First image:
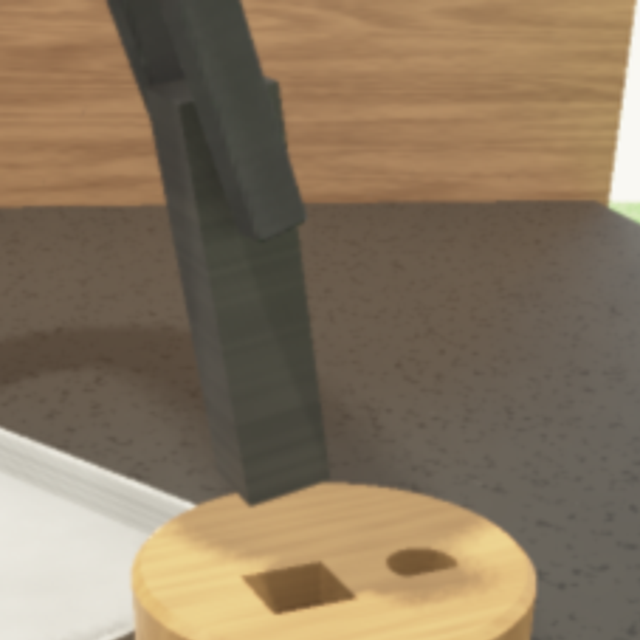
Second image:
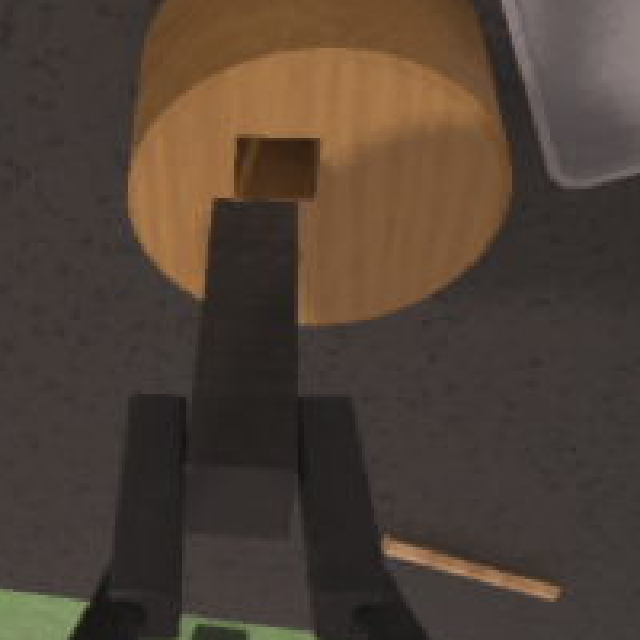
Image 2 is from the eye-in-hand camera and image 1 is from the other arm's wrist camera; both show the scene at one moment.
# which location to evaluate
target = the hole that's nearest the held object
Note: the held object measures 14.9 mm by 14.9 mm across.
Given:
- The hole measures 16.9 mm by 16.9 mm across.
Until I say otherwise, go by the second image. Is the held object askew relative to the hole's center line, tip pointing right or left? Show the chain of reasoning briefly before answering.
Tip at x=253, y=234
50 mm back along its center line: x=242, y=438
If it were straight, that would be at x=252, y=474
The difference has a component of 9.5 px left
At about 6.76 px/mm, that's 9.5 / 6.76 = 1.4 mm
Its back end leans asin(1.4 / 50) = 2° that way, so its tip points right
So: Right

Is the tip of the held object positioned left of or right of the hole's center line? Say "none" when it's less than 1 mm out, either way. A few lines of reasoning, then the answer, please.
Tip at x=253, y=234, hole at x=276, y=169
Gap along the axis ≈ 24.9 mm
Pushed straight in, it lands at x=254, y=142
Its miss has a component of 22.1 px left
Scale that way ≈ 5.07 px/mm
Offset = 22.1 / 5.07 = 4.4 mm
So: Left

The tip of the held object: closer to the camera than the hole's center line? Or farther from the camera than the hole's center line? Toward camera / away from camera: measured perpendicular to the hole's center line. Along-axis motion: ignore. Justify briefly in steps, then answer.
The second image: tip at x=253, y=234, hole at x=276, y=169
The first image: tip at x=273, y=476, hole at x=298, y=587
Let g be the gap along the axis, d the offset away from the second image's camera, and s the offset to the right in the second image
s ≈ -4.4 mm
In the second image it looks 11.5 mm out along the axis: 0.68 g + 0.73 d + 0.01 s = 11.5
In the first image it looks -4.5 mm across the axis (right is positive): 0.89 d - 0.45 s = -4.5
Solving: g = 24.8 mm, d = -7.3 mm
So: Closer

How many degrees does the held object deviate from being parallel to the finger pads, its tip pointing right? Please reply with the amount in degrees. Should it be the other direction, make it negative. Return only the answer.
4

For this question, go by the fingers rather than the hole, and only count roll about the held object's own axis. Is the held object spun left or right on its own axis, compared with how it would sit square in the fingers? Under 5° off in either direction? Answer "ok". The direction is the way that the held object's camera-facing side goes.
ok

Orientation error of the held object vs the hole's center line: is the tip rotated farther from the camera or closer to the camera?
Farther

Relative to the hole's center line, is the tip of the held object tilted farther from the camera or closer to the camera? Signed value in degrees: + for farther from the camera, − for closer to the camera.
10
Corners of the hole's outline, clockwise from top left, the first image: x=239, y=576, x=320, y=561, x=358, y=598, x=274, y=615
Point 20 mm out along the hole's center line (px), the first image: x=299, y=487
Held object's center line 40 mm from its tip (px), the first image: x=235, y=241
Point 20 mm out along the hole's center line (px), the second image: x=277, y=242
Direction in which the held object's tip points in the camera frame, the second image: [0.08, -0.66, 0.75]
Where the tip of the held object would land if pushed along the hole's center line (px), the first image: x=273, y=604

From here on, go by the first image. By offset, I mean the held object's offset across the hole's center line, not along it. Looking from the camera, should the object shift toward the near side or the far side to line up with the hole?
Far side

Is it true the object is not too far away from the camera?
Yes
